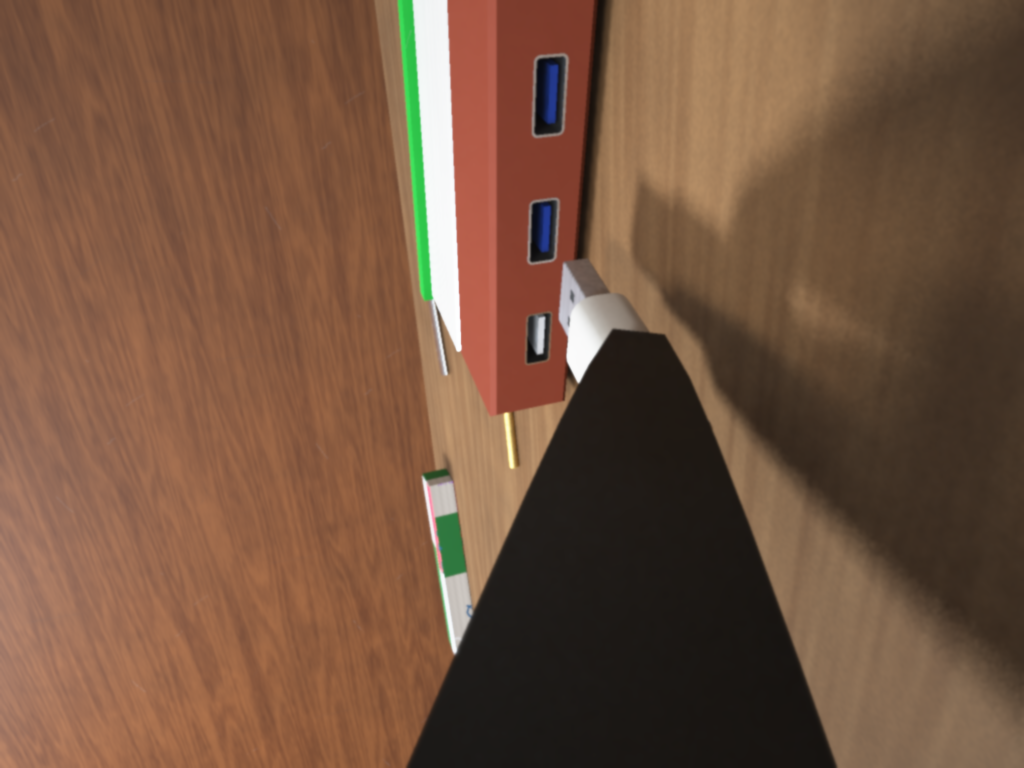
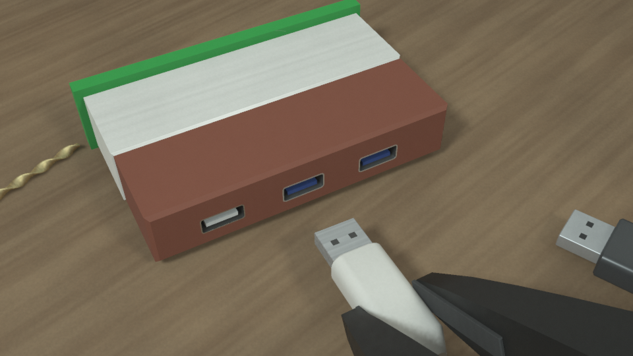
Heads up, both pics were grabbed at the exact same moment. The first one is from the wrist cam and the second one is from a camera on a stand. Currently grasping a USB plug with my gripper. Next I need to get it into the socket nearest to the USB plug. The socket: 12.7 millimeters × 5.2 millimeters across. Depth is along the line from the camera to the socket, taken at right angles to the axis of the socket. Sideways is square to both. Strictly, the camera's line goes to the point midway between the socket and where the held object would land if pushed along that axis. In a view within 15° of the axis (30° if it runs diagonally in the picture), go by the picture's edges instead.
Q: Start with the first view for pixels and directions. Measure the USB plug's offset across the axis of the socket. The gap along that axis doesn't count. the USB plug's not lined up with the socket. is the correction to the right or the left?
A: to the right

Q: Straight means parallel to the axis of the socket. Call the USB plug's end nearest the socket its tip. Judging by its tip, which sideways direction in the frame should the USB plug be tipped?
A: Left

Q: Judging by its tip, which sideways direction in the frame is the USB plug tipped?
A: Right
